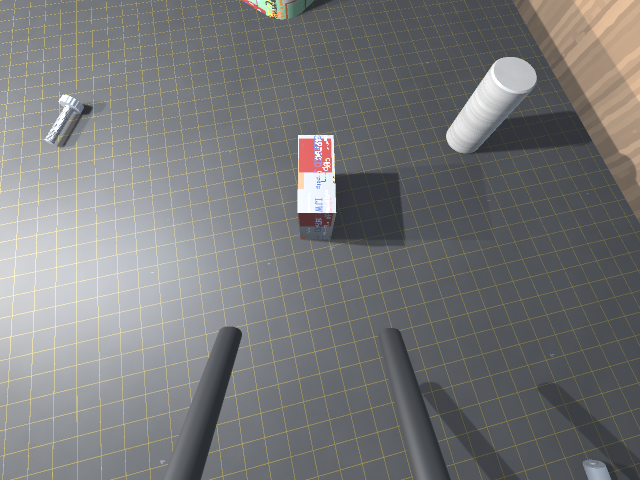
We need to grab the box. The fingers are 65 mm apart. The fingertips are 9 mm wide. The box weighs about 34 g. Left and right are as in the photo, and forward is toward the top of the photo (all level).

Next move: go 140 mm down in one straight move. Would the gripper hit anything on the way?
Yes.
